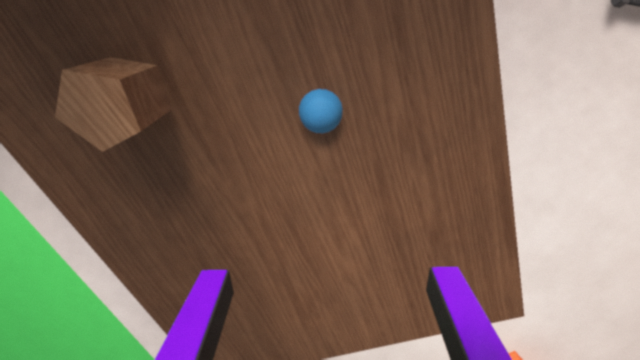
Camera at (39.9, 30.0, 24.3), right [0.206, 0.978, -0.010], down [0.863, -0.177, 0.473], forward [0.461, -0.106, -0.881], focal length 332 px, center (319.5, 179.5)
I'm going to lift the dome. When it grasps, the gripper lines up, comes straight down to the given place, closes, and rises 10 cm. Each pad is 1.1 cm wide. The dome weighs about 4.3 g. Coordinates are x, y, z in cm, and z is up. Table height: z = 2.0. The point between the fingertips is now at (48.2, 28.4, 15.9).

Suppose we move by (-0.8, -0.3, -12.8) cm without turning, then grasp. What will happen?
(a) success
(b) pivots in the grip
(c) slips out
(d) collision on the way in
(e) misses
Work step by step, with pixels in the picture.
Open fingertips: (270, 132) and (370, 130)
Their height above the table: 1.1 cm
Way in: clear.
The fingers overlap it by 0.3 cm from their tips.
They meet a corner or a slope.
That's too steep for friction to hold.
Answer: c

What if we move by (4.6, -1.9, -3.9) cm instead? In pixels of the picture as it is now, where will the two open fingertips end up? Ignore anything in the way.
(243, 295) and (373, 294)

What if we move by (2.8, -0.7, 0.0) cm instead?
(238, 337) and (413, 335)

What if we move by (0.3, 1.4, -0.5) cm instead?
(273, 271) and (463, 268)

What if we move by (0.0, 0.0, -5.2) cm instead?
(258, 201) and (397, 199)
